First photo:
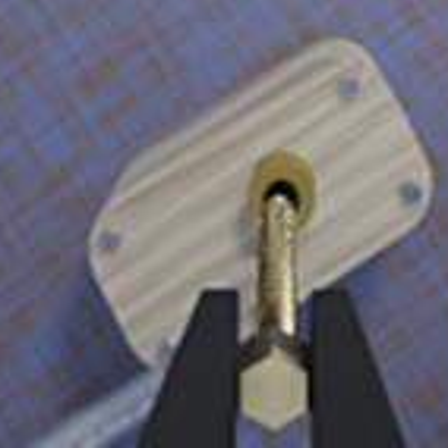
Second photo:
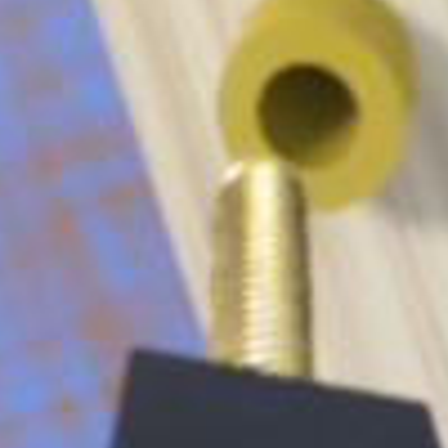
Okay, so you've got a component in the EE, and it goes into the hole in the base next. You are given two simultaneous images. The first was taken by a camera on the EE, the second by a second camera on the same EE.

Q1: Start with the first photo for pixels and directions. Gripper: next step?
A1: Tilt the component's back end 11° towards the camera, pivoting on its leading end. Move the component 0.7 mm right and 1.0 mm away from the camera. Then slide it straight in.
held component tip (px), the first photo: (277, 214)
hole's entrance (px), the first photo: (281, 199)
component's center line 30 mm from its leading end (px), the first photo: (274, 341)
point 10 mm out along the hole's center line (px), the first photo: (280, 221)
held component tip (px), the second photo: (262, 203)
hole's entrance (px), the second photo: (308, 116)
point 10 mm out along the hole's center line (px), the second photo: (280, 198)
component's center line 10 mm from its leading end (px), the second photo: (261, 304)
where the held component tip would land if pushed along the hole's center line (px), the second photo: (291, 121)
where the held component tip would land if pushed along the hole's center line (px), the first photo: (277, 193)
